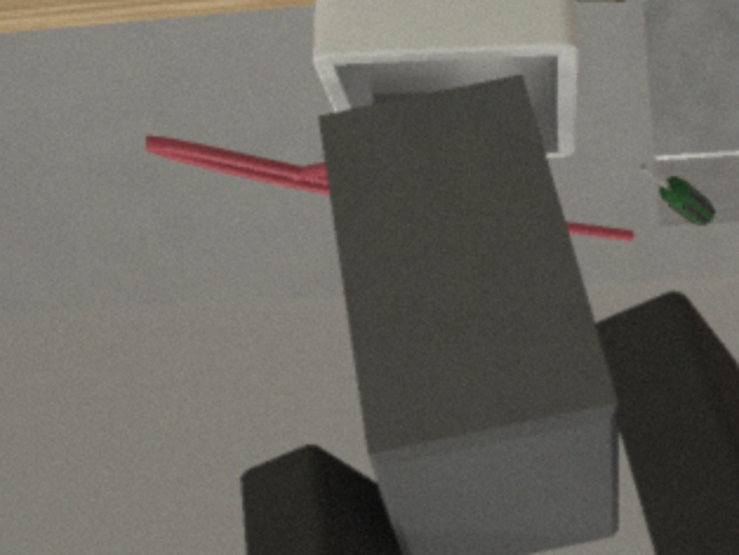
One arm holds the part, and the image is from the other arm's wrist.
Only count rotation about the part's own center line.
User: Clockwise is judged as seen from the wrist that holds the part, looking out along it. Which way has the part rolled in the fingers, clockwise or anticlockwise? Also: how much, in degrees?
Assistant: clockwise, 22°

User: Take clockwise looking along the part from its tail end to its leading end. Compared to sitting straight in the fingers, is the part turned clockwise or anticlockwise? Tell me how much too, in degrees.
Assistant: clockwise, 22°

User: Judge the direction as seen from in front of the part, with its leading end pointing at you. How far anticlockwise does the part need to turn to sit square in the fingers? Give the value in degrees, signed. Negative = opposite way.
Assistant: -22

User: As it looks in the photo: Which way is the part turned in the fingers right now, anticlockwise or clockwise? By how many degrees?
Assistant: clockwise, 22°
